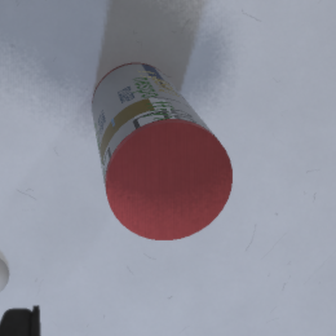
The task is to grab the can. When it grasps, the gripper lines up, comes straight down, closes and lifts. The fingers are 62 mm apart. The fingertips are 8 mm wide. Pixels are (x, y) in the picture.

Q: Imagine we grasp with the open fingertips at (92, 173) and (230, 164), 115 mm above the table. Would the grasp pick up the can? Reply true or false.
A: true
